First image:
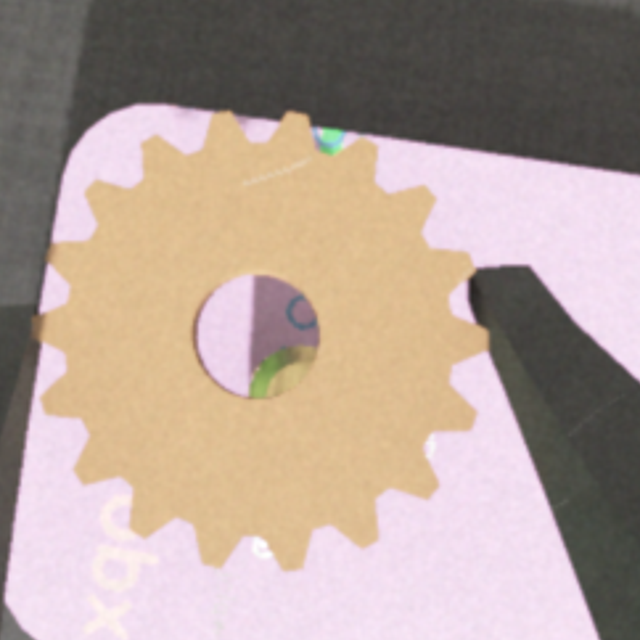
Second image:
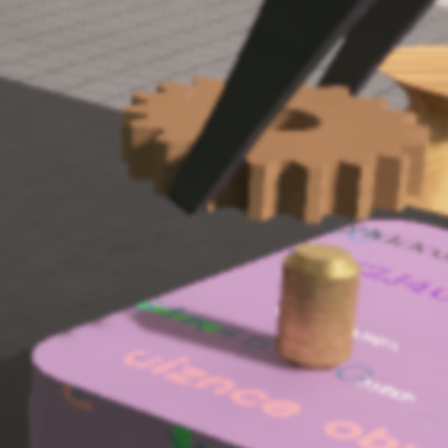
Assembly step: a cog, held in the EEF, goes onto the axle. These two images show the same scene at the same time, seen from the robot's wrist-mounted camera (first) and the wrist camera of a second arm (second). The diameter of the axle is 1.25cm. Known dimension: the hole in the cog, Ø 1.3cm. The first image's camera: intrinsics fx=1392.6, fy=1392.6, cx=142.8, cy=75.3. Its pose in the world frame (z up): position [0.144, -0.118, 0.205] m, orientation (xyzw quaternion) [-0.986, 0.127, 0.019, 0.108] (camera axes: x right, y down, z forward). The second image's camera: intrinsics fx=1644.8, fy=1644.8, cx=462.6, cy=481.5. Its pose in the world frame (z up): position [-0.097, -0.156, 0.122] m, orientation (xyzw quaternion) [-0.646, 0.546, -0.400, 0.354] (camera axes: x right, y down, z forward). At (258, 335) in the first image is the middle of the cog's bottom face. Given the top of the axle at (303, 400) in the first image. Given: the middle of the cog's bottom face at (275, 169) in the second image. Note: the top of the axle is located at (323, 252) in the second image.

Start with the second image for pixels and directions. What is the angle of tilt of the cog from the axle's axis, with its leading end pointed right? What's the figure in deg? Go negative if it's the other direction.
1
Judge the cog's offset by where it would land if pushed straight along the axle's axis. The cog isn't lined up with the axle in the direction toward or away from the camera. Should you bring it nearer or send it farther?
Farther
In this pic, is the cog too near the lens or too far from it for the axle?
Too near
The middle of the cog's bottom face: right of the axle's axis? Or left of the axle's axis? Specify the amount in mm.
Left, 8 mm
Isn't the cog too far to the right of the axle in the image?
No
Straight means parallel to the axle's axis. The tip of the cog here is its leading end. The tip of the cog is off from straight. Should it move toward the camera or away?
toward
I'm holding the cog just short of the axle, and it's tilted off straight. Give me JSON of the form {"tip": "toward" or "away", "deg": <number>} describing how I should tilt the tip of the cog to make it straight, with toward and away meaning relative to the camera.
{"tip": "toward", "deg": 3}
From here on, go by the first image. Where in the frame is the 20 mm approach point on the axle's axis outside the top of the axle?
(312, 404)
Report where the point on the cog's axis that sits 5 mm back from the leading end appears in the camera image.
(256, 334)
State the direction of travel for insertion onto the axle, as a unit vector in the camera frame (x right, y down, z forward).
[0.07, 0.21, 0.98]
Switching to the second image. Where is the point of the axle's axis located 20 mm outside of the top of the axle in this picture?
(335, 127)
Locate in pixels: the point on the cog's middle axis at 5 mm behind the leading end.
(277, 137)
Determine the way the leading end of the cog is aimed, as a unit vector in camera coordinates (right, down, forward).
[-0.12, 0.87, 0.47]
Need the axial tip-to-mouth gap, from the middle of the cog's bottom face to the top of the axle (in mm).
13 mm
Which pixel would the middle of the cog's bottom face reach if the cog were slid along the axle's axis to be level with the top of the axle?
(268, 250)
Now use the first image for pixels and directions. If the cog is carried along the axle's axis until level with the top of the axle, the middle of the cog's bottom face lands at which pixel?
(256, 338)
